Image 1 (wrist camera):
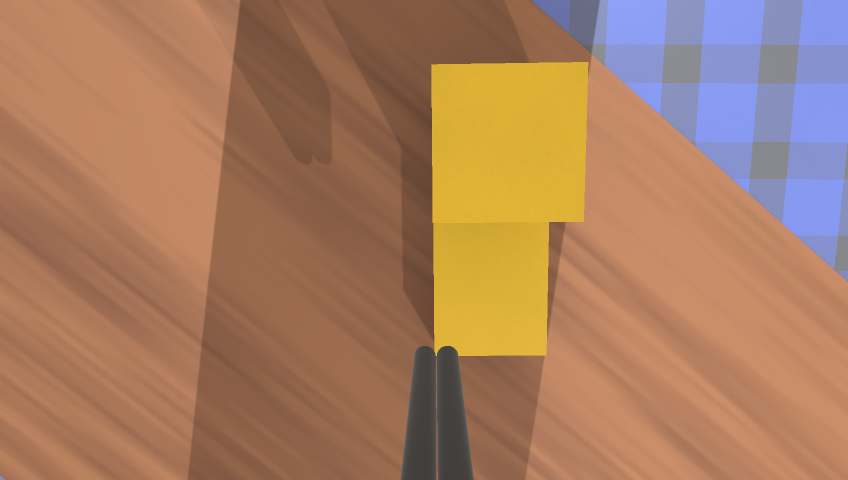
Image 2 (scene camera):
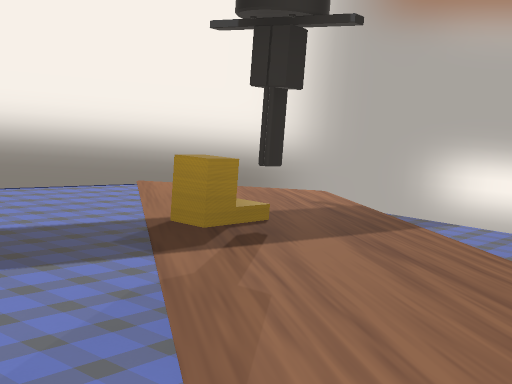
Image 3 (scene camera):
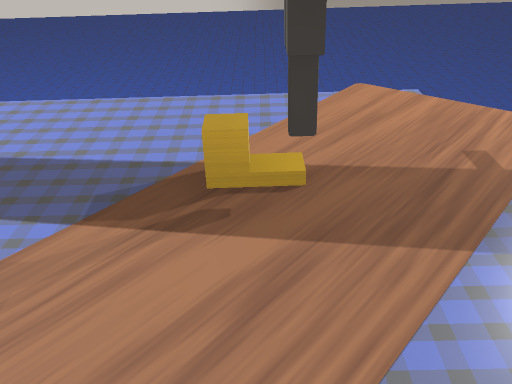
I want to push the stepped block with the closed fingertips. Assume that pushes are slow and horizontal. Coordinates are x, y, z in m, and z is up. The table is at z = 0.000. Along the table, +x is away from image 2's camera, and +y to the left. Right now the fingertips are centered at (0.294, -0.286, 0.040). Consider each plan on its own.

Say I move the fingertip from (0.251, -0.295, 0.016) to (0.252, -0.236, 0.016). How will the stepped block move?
It slides, and turns clockwise by about 25° (seen from above).

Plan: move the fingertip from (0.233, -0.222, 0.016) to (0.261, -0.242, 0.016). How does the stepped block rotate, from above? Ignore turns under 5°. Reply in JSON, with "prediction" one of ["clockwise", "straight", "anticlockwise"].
{"prediction": "straight"}

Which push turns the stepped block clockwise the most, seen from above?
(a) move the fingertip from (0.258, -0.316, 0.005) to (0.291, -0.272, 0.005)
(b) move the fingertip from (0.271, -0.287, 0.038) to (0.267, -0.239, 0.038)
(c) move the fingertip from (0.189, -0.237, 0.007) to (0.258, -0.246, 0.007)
(b)

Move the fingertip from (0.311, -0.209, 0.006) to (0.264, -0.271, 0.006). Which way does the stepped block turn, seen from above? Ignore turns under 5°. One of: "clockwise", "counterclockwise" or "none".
clockwise

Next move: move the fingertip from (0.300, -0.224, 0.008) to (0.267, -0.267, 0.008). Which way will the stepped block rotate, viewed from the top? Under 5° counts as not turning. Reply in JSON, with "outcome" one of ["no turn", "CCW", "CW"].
{"outcome": "CW"}

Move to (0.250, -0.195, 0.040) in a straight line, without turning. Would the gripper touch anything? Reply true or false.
true

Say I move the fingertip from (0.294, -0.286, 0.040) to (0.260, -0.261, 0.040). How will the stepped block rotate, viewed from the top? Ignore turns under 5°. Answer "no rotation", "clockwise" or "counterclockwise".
clockwise

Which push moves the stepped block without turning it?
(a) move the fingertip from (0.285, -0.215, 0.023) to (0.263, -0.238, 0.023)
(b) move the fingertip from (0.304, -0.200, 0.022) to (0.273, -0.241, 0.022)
(b)

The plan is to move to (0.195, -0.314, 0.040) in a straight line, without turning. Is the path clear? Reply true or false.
true

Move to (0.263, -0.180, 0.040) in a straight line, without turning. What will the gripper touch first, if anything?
The stepped block

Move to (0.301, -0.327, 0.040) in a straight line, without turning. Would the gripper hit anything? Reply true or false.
false

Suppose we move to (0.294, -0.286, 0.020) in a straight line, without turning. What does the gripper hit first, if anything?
Nothing
